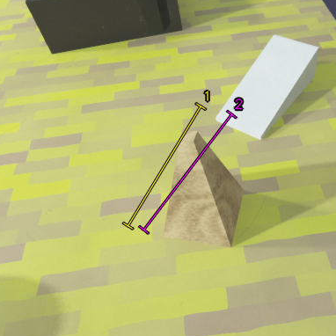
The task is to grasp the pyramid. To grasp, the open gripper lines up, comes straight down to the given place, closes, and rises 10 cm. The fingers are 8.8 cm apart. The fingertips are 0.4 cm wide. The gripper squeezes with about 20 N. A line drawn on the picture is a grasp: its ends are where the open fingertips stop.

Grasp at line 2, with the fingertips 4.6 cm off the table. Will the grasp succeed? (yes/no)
yes
